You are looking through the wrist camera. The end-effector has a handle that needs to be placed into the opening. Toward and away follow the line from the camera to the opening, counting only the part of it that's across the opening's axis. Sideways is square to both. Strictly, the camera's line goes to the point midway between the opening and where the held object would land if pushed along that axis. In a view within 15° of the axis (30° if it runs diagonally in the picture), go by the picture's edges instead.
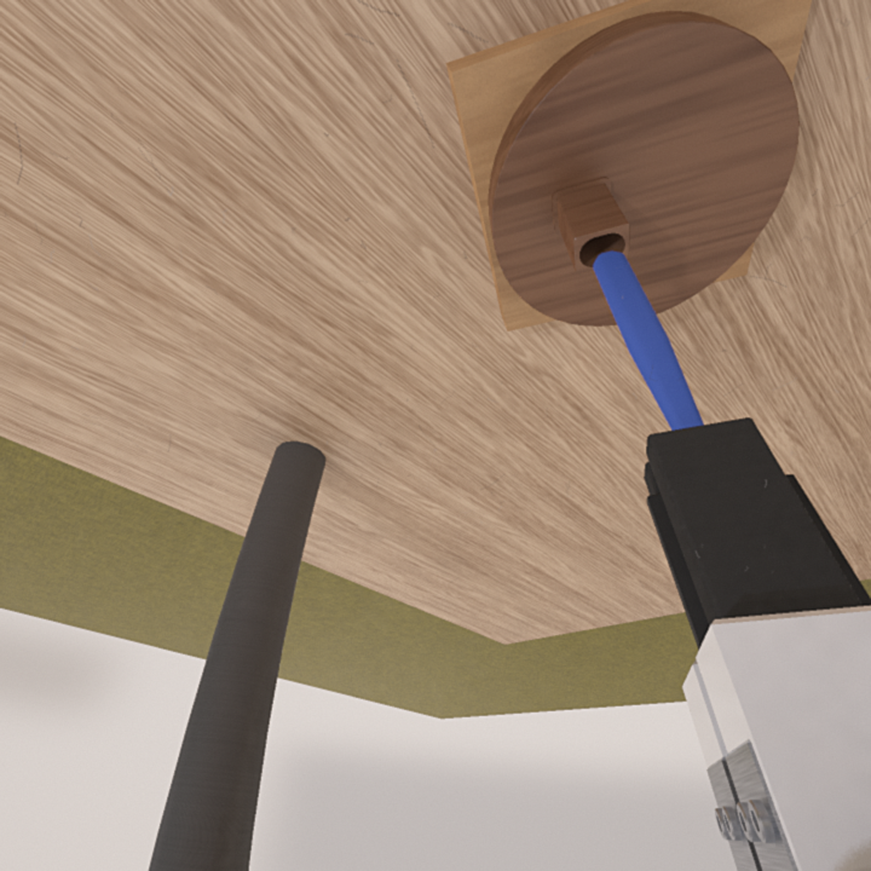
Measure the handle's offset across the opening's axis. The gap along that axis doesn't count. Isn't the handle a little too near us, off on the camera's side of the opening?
Yes

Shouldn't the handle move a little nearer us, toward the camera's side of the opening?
No

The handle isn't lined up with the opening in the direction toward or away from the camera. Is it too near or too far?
Too near
